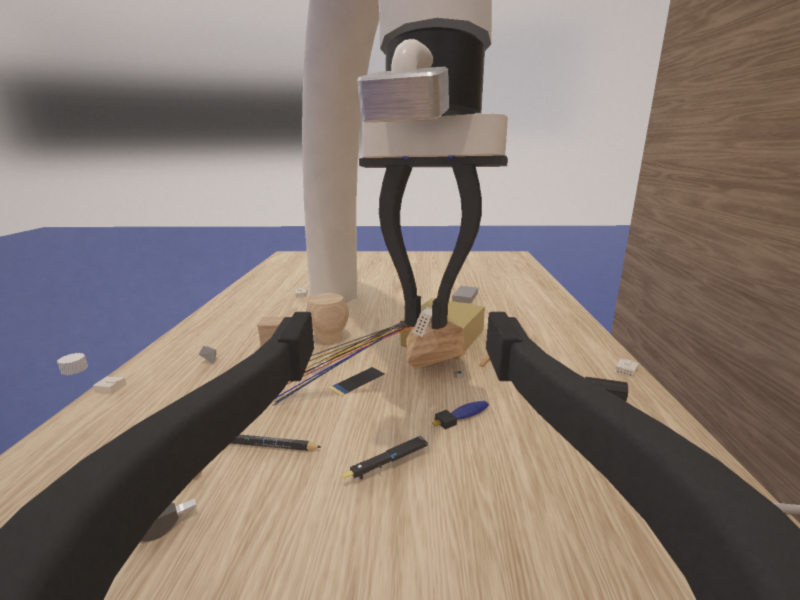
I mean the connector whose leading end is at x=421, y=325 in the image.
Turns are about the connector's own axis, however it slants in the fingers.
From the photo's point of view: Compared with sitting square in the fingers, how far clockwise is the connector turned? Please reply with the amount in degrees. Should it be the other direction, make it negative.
20
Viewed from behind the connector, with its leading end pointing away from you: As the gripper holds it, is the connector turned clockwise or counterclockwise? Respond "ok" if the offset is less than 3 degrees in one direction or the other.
Counterclockwise
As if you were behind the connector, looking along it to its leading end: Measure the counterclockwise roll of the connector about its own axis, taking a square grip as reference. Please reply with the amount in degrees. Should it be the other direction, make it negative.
20
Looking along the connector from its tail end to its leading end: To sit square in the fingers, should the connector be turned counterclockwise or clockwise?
Clockwise
